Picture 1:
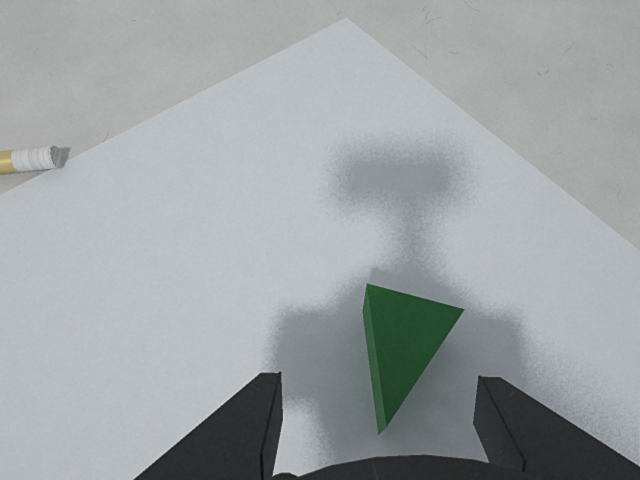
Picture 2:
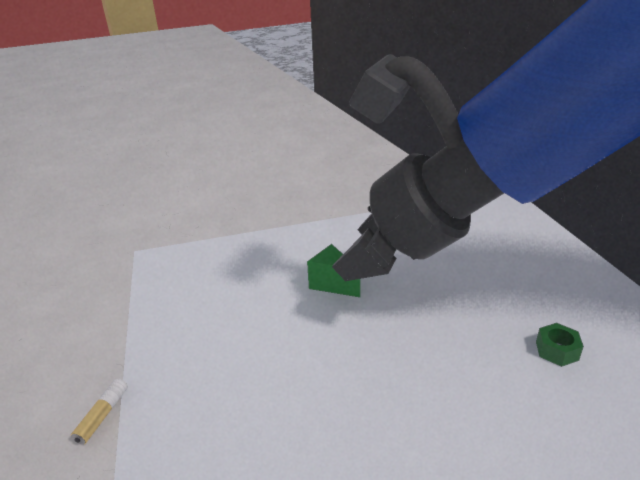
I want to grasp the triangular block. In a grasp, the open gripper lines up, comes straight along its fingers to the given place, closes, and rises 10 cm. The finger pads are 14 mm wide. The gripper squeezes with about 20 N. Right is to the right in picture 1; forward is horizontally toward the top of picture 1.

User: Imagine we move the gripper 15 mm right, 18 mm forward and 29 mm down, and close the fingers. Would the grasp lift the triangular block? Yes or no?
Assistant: Yes

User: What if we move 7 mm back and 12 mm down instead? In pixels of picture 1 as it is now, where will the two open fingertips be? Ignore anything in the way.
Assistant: [286, 429] and [467, 433]

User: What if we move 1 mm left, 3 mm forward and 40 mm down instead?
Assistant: [294, 404] and [438, 407]

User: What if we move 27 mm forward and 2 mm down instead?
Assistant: [286, 300] and [457, 301]

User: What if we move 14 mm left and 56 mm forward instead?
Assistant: [245, 212] and [399, 212]

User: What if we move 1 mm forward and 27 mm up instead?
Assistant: [267, 371] and [512, 375]

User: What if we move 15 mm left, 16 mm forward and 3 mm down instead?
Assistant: [232, 340] and [406, 342]

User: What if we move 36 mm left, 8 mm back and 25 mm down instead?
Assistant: [170, 437] and [332, 441]
